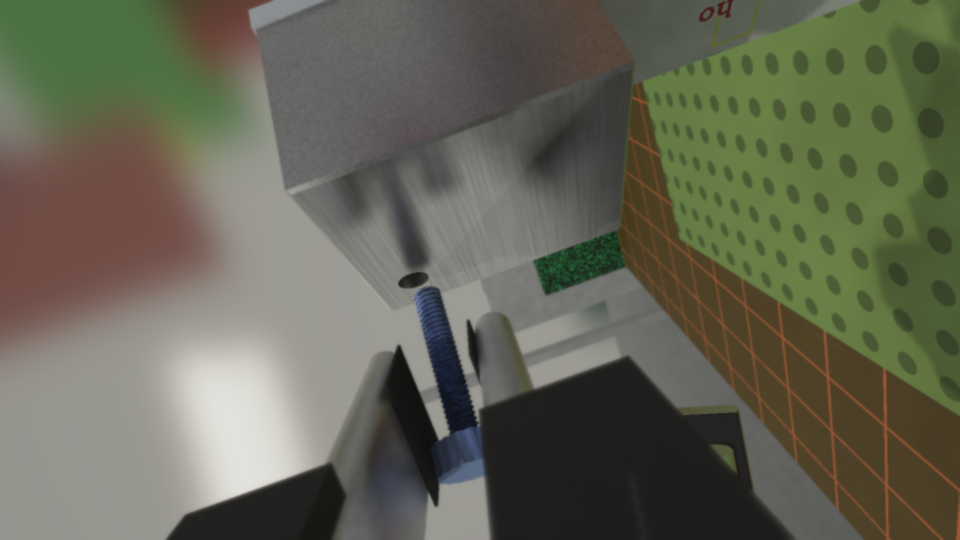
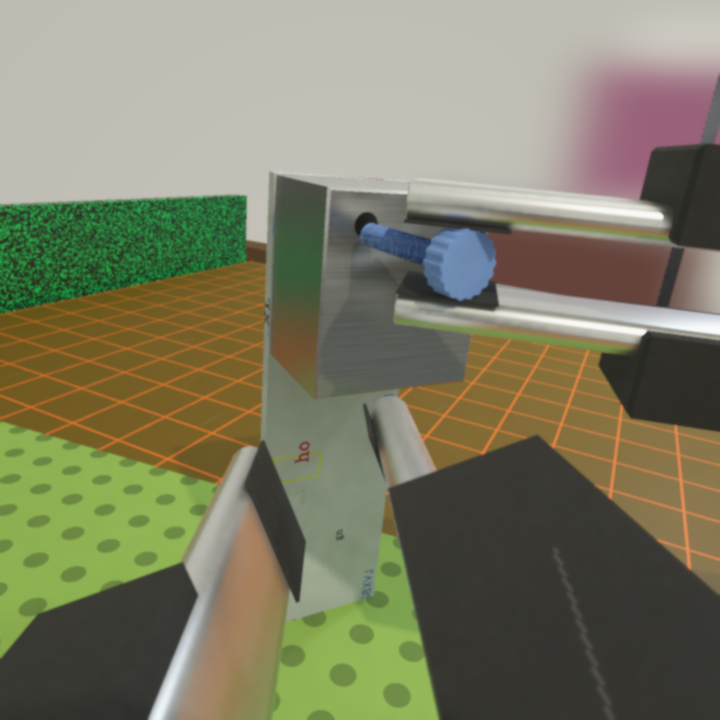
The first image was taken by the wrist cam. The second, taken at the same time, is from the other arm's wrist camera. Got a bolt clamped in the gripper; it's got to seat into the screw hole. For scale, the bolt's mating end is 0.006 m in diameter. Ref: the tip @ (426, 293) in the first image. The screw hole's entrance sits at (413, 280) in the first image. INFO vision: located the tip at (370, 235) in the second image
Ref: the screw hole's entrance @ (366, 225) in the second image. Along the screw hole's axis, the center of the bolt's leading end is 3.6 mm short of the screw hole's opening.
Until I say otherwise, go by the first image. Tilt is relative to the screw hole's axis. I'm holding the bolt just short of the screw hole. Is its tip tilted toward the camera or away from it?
Away from the camera.
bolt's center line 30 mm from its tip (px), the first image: (463, 427)
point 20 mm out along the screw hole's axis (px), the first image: (437, 365)
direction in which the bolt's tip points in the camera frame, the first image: [-0.28, -0.81, 0.51]
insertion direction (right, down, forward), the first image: [-0.29, -0.84, 0.45]
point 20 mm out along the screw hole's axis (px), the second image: (406, 238)
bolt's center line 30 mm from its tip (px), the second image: (443, 257)
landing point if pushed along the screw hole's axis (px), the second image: (363, 232)
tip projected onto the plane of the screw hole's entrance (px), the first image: (422, 278)
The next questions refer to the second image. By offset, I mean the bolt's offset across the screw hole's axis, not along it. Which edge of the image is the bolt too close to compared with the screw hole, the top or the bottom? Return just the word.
bottom
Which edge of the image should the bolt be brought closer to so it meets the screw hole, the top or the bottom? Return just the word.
top
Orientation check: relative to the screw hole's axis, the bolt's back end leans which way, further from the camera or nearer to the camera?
further
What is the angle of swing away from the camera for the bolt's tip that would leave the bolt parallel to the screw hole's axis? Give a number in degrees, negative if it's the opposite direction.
3.5
